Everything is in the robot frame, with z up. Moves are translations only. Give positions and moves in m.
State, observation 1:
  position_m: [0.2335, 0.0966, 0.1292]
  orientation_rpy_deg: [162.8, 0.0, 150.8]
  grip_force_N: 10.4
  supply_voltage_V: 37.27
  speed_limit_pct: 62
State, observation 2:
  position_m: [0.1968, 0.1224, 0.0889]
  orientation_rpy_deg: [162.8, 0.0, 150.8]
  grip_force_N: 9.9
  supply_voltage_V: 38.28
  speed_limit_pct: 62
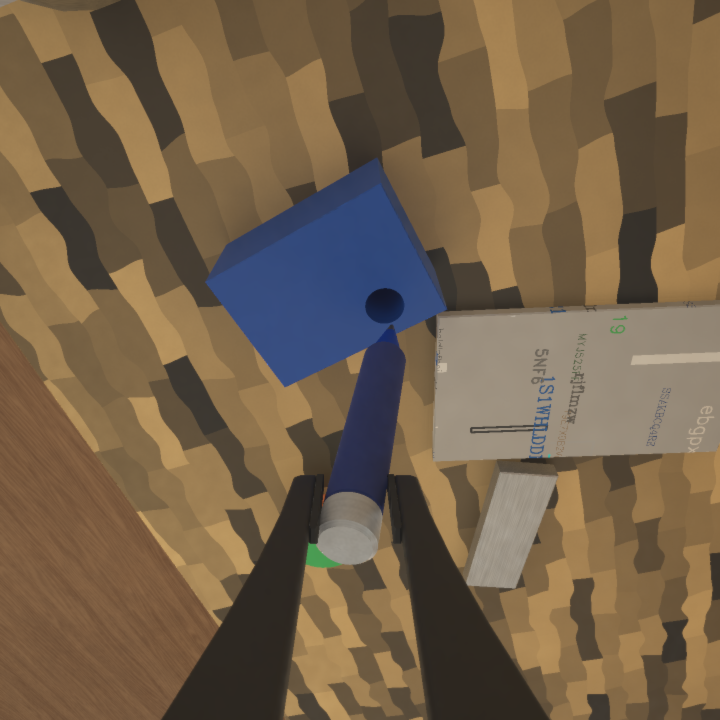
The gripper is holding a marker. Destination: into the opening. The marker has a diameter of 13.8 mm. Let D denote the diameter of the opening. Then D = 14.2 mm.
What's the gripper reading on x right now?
0.1968 m
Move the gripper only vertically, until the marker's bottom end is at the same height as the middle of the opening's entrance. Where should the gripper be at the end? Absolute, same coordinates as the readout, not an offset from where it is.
[0.1968, 0.1224, 0.0844]
